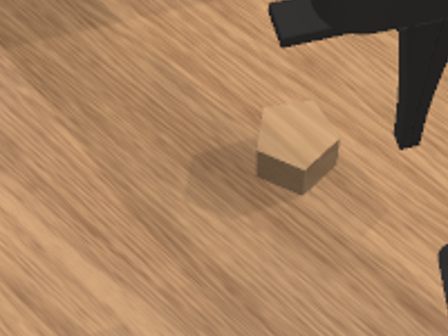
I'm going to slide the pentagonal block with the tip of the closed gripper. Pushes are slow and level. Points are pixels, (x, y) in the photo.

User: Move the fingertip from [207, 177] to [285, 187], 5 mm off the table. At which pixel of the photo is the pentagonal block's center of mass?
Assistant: [294, 146]

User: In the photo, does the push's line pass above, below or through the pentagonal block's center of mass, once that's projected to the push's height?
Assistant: Below it

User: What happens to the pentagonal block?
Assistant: It slides, and turns counterclockwise by about 10° (seen from above).
